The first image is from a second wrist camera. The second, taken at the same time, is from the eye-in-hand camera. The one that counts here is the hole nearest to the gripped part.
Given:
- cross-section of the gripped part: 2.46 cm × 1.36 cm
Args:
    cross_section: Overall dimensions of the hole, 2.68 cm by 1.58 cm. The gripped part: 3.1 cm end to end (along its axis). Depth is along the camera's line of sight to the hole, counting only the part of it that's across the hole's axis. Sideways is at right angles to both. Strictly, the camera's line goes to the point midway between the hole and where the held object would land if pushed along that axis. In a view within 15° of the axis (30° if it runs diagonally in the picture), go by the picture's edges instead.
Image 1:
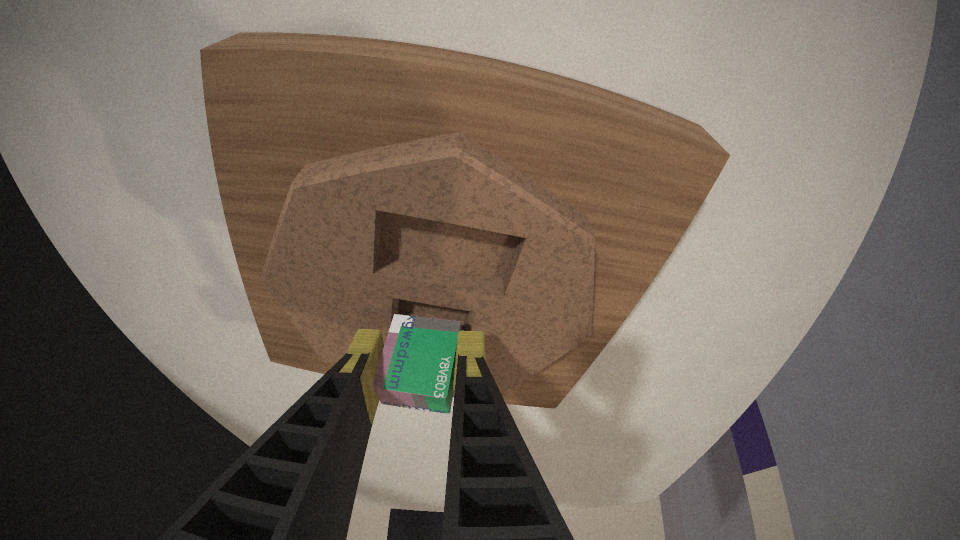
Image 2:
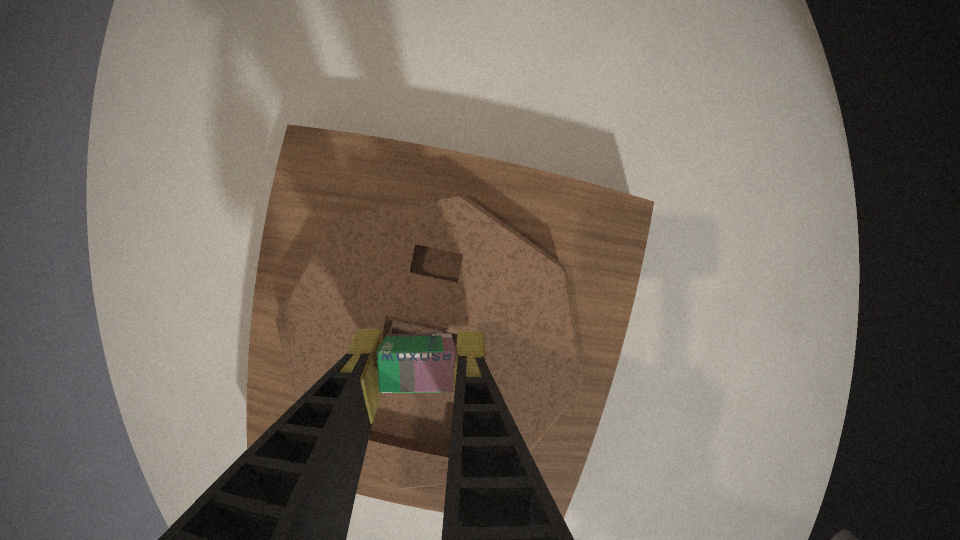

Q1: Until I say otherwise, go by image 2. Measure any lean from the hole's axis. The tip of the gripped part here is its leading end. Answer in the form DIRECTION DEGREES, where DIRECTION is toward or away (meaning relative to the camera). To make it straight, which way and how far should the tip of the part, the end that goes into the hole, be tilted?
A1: toward 4.5
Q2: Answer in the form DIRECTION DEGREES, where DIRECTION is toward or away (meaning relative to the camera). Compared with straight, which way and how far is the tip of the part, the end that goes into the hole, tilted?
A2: away 4.5
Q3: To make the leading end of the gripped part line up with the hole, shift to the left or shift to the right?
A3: Left
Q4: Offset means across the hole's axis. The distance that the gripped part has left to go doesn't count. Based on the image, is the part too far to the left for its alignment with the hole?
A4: No
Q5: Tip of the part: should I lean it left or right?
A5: Right.
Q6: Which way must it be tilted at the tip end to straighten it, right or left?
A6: right
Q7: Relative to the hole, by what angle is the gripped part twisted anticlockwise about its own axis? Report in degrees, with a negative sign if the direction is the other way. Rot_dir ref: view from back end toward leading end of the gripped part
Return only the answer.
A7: +12.2
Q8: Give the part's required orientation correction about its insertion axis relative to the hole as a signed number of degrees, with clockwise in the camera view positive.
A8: 12.2°
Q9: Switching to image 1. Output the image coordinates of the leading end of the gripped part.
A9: (429, 327)
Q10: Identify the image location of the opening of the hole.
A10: (431, 322)
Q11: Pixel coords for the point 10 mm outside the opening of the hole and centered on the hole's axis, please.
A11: (428, 343)
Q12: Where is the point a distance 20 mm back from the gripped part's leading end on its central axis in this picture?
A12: (417, 374)
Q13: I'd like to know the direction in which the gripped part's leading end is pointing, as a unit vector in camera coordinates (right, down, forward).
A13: [0.12, -0.72, 0.69]
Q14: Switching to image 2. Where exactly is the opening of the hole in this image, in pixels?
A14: (419, 347)
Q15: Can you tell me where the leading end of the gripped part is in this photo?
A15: (419, 350)
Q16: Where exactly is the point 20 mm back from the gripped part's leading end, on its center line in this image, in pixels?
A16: (417, 364)
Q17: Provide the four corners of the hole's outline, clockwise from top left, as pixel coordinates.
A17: (390, 320), (456, 335), (448, 372), (383, 358)
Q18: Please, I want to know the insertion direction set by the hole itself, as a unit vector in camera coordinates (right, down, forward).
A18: [-0.03, -0.07, 1.00]
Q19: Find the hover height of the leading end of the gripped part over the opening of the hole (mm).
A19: 3.1
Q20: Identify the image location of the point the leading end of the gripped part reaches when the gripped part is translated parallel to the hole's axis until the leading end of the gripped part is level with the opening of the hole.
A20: (420, 348)
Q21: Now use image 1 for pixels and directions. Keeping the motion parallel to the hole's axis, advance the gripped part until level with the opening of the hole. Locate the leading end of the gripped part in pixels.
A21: (430, 321)
